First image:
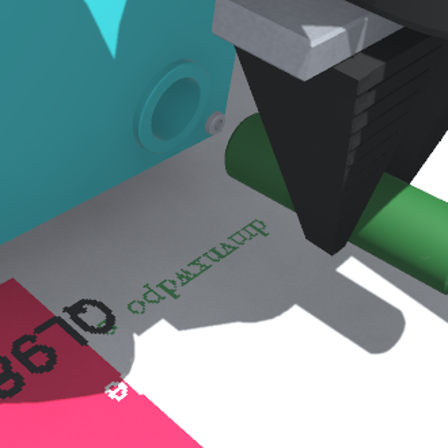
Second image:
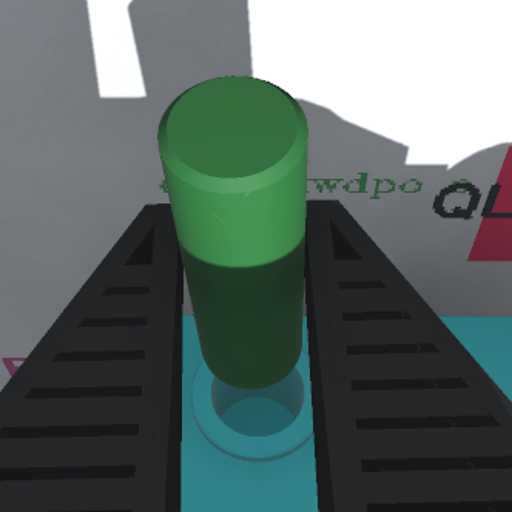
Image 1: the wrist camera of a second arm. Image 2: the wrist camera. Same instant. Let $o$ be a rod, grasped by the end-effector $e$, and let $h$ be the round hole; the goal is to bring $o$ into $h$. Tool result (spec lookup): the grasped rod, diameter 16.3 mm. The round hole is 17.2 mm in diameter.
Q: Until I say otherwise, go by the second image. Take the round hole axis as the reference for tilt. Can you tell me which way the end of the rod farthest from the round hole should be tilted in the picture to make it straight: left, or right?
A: Right
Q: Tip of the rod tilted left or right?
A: Right
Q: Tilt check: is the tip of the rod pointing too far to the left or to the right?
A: right
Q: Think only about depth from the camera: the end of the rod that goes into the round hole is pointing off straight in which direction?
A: Away from the camera
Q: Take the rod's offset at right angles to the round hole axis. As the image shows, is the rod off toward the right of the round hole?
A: No
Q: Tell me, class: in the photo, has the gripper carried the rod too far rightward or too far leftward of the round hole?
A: It has carried it too far leftward.
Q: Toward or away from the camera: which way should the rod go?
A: Away from the camera
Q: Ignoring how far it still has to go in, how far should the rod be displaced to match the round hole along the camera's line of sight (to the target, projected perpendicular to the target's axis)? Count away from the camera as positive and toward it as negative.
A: +1.0 mm
